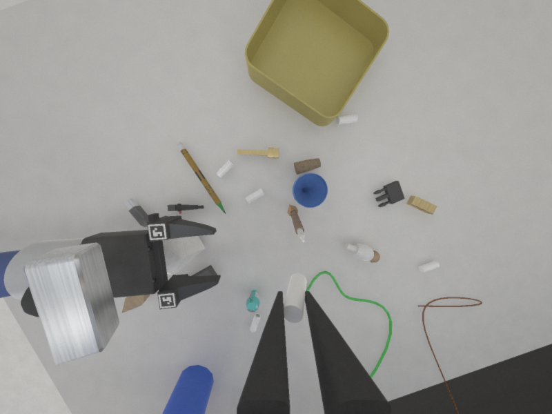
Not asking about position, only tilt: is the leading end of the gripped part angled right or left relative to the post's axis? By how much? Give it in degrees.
right, 13°
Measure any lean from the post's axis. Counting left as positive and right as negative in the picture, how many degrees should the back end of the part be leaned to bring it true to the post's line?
-13°
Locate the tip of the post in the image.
(303, 241)
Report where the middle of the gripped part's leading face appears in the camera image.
(298, 279)
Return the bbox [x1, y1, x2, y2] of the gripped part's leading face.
[290, 272, 306, 287]
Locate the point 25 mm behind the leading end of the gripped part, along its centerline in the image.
(293, 307)
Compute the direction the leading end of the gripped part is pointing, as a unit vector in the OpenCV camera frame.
[0.23, -0.24, 0.94]
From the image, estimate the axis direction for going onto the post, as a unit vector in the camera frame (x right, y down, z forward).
[0.00, -0.24, 0.97]
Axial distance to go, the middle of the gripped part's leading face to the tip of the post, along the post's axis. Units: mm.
55 mm
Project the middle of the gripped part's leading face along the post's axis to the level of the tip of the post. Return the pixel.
(291, 244)
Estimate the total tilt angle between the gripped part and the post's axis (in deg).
13°
